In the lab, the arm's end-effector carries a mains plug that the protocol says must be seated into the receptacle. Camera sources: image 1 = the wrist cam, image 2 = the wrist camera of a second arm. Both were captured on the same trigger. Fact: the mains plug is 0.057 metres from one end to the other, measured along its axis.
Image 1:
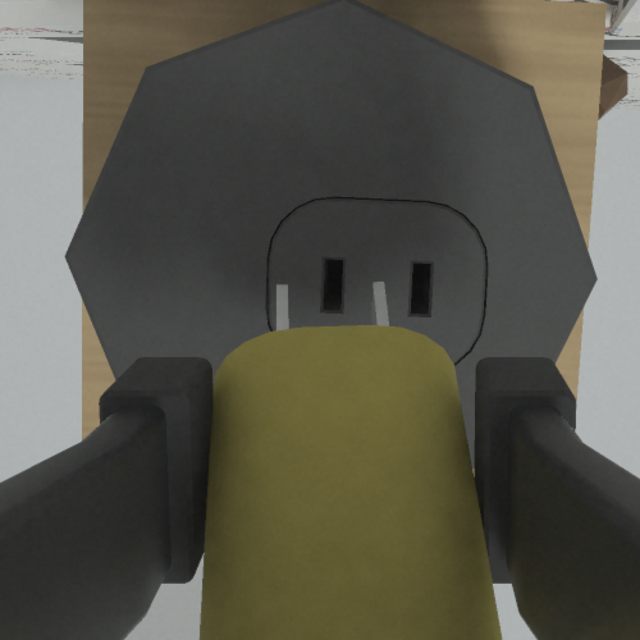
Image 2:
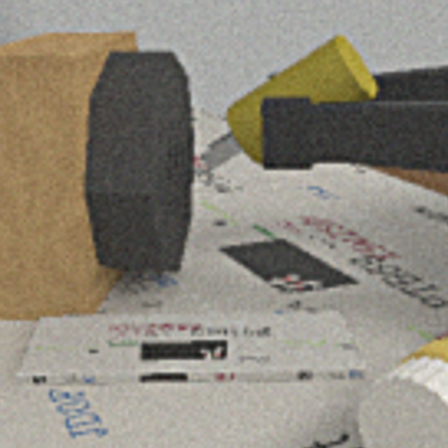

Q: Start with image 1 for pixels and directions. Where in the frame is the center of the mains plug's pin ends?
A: (330, 298)
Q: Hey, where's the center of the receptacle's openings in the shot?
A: (377, 287)
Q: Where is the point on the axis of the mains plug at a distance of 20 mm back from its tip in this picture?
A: (337, 413)
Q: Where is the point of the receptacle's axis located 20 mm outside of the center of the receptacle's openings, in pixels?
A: (378, 313)
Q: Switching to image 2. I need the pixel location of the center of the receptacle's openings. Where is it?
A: (173, 162)
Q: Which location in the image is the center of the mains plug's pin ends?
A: (208, 158)
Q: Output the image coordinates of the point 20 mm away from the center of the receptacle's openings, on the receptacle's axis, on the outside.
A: (234, 163)
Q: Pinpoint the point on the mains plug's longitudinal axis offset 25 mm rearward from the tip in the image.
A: (270, 119)
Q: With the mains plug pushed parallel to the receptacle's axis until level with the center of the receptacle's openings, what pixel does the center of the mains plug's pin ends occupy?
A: (177, 157)
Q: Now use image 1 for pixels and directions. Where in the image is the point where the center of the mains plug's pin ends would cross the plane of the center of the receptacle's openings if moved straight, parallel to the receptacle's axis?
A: (332, 285)
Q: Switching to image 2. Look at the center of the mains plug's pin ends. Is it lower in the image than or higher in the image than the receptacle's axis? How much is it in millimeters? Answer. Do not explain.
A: 1.5 mm higher
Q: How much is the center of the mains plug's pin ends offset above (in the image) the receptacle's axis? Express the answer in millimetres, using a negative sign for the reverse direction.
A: +1.5
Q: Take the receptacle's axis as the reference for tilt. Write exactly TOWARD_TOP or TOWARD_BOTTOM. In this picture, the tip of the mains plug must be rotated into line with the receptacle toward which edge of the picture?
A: TOWARD_TOP
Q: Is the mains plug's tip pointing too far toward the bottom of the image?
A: Yes
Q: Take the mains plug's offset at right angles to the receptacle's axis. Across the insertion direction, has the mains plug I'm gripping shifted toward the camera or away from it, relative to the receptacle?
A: It has shifted away from the camera.
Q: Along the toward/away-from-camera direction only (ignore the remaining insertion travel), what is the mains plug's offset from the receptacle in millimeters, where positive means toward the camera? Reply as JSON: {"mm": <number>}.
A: {"mm": -6.2}
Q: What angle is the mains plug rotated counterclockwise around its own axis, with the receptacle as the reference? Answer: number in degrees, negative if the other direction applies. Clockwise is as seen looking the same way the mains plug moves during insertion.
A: +3
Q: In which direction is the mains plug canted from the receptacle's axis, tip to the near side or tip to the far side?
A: Far side
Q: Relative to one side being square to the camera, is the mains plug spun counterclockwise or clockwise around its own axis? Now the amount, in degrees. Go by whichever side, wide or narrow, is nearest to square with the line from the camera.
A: Unclear from this view: probably between 7 deg clockwise and 29 deg counterclockwise. I'd look again from closer, or from another side.
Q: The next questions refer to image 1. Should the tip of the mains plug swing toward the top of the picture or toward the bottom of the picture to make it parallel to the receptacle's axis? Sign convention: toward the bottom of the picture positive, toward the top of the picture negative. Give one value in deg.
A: +34
